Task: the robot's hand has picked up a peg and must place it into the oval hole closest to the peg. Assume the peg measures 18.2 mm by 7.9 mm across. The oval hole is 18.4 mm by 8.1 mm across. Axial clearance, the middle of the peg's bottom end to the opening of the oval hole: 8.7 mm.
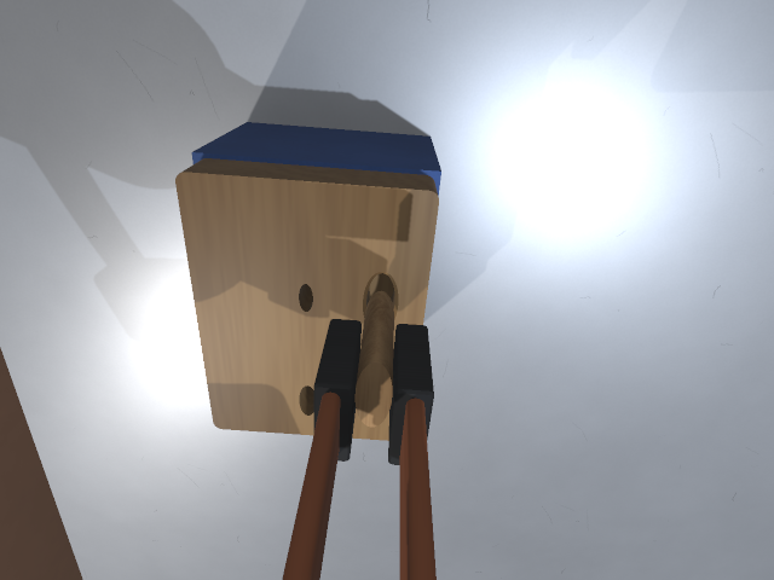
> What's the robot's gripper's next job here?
It's lined up and straight, so push it straight in.
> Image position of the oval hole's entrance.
[380, 303]
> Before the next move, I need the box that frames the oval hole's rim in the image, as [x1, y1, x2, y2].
[366, 275, 394, 330]
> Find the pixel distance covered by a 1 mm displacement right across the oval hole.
3.5
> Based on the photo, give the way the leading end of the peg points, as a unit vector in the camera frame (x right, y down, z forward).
[0.03, -0.49, 0.87]
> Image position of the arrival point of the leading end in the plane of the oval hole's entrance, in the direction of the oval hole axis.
[380, 303]
